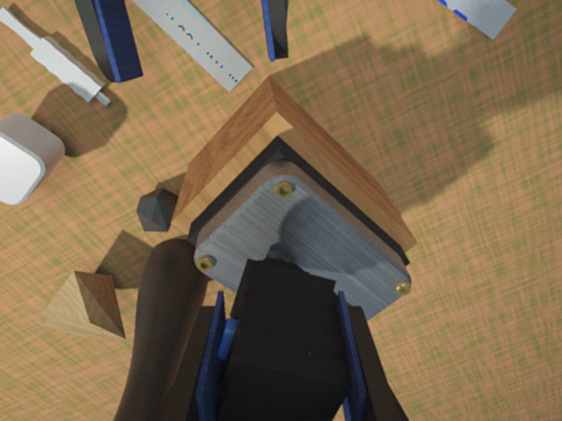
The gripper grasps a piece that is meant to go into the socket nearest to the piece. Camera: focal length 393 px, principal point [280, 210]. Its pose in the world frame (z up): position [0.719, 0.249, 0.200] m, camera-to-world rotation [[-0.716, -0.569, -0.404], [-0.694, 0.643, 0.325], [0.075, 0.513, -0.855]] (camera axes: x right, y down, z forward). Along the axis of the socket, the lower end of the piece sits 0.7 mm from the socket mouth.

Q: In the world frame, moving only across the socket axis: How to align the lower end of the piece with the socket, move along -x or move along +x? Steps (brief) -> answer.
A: Move right ≈ 1.6 mm, along [-0.64, -0.77, 0.00]
Move to the far side ≈ 1.6 mm, along [-0.77, 0.64, 0.00]
x: 1.6 × -0.64 + 1.6 × -0.77 = -2.3 mm
=> -x
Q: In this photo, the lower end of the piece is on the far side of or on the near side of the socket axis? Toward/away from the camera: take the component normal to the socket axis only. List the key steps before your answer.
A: Tip at [281, 262], socket at [286, 264]
Gap along the axis ≈ 0.7 mm
Pushed straight in, it lands at [281, 261]
Its miss has a component of 3.5 px to the near side
Scale that way ≈ 2.12 px/mm
Offset = 3.5 / 2.12 = 1.7 mm
=> near side
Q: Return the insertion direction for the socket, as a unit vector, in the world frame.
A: [0.00, 0.00, -1.00]
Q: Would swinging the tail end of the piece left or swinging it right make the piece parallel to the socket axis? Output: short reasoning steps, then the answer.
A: Tip at [281, 262]
50 mm back along its center line: [281, 375]
If it were straight, that would be at [296, 384]
The difference has a component of 13.1 px left
At about 3.91 px/mm, that's 13.1 / 3.91 = 3.4 mm
Its tail end leans asin(3.4 / 50) = 4° that way, so its tip points right
=> right
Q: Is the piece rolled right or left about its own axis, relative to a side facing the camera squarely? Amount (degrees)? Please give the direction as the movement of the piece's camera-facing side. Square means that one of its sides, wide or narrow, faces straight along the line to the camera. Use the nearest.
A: 17° right
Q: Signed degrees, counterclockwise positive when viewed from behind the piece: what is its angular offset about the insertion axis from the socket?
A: +27
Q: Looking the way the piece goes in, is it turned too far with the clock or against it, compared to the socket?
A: Against it
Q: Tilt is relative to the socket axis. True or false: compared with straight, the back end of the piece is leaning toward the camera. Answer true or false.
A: true
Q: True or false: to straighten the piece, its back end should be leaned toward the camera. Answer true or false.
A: false
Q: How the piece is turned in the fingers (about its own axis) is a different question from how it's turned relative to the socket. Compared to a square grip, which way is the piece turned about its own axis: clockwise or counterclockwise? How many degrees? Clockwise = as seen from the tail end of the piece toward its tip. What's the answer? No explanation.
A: 17° clockwise
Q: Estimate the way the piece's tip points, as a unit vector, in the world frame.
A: [-0.10, 0.00, -0.99]
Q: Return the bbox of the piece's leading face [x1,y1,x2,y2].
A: [265, 256, 298, 269]
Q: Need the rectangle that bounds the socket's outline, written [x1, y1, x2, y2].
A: [266, 249, 305, 278]
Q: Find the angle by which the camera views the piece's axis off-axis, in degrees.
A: 34
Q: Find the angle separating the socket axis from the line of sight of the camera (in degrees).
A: 39
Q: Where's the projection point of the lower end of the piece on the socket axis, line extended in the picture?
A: [286, 265]
